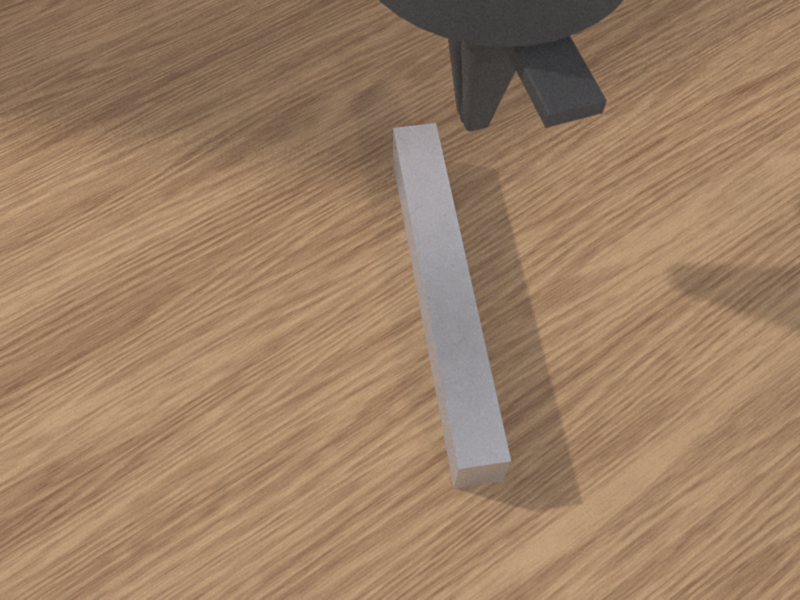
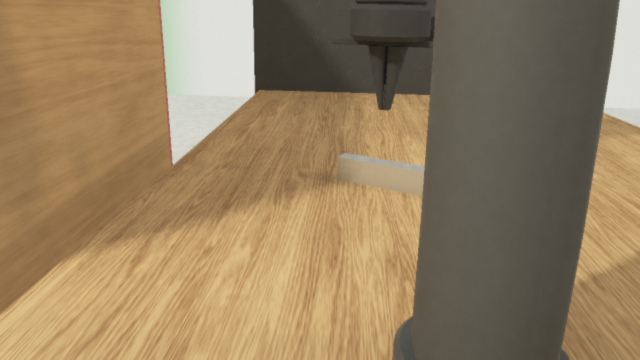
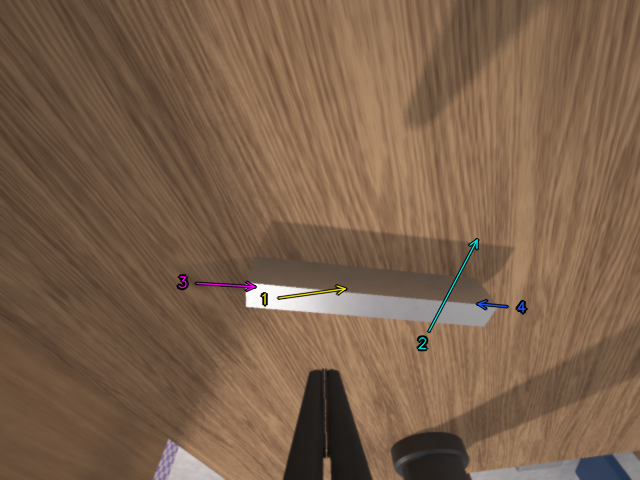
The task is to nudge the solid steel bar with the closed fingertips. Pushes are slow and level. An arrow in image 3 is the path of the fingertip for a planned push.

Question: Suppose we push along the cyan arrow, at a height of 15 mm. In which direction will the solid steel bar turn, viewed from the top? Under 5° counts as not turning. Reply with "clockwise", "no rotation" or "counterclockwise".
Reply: counterclockwise
